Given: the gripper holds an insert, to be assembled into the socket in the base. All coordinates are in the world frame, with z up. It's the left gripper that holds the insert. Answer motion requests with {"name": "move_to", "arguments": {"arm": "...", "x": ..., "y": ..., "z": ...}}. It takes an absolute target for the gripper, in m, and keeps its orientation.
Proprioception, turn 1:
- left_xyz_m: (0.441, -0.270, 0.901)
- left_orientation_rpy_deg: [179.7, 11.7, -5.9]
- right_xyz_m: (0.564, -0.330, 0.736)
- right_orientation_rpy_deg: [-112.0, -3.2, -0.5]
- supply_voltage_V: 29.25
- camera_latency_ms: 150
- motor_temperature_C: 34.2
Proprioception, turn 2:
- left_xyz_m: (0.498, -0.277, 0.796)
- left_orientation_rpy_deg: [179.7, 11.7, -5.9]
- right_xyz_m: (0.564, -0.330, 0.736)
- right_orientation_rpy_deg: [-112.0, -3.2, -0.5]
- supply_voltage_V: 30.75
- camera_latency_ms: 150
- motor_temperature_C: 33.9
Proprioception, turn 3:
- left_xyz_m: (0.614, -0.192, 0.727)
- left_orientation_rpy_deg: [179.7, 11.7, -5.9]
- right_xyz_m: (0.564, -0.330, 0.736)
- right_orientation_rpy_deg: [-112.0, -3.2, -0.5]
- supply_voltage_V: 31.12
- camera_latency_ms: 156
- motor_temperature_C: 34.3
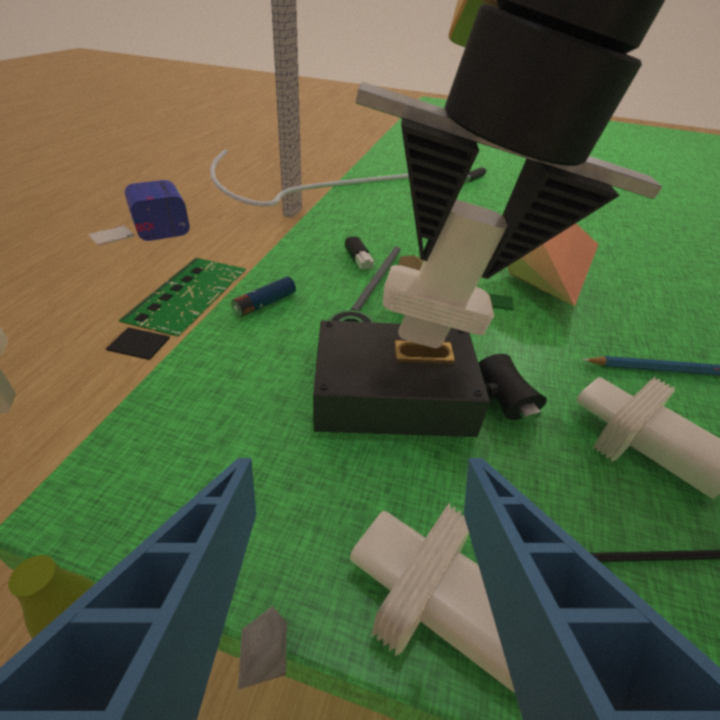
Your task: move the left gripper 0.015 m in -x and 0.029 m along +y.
{"name": "move_to", "arguments": {"arm": "left", "x": 0.599, "y": -0.163, "z": 0.727}}
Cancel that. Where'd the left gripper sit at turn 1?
(0.441, -0.270, 0.901)
